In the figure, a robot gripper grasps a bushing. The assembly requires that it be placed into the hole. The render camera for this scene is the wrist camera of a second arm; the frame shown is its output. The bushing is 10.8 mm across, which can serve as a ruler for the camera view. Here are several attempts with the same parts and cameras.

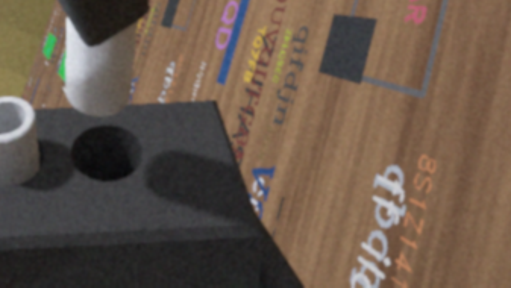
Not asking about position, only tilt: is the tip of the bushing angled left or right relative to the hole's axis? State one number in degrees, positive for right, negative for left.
-4
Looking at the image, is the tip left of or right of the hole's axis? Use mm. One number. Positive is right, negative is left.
-1.0
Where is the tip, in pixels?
(98, 89)

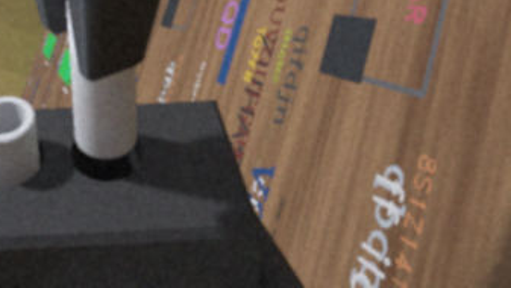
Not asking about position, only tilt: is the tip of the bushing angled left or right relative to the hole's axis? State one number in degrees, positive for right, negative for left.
0
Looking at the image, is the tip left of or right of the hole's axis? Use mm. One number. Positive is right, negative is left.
0.0
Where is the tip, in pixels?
(105, 134)

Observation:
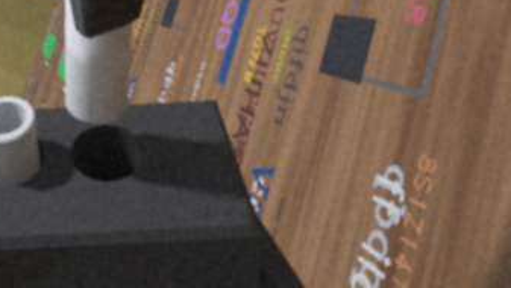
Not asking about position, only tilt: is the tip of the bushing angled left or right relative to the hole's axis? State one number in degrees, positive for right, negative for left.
-3
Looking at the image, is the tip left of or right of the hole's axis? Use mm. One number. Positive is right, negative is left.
-1.4
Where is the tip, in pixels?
(96, 101)

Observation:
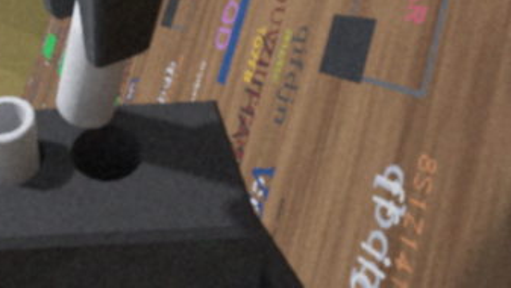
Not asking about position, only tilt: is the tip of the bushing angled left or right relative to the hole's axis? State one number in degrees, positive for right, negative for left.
-11
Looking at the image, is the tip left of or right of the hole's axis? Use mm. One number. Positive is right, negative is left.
-3.4
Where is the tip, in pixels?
(85, 103)

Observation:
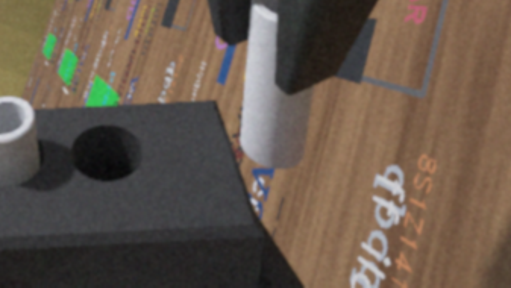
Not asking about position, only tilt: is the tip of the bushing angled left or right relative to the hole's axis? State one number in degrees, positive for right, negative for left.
0
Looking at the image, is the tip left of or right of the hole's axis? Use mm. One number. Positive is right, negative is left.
28.6
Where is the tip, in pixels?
(272, 144)

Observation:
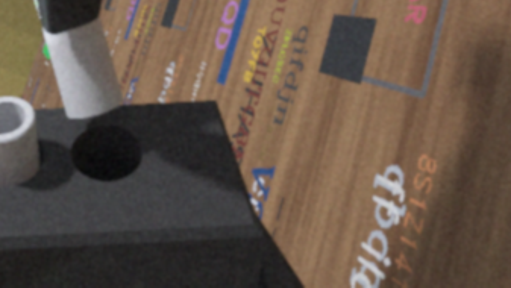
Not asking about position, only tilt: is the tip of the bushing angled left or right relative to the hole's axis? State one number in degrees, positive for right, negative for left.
14
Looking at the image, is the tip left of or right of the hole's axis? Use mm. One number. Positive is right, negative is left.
-1.7
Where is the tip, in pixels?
(95, 106)

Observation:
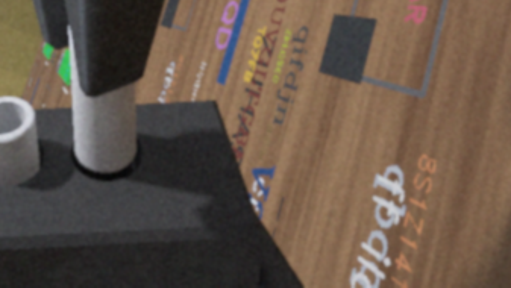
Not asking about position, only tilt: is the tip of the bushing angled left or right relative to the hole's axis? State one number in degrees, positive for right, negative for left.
-1
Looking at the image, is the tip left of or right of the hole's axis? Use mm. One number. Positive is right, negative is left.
-0.2
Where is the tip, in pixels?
(105, 147)
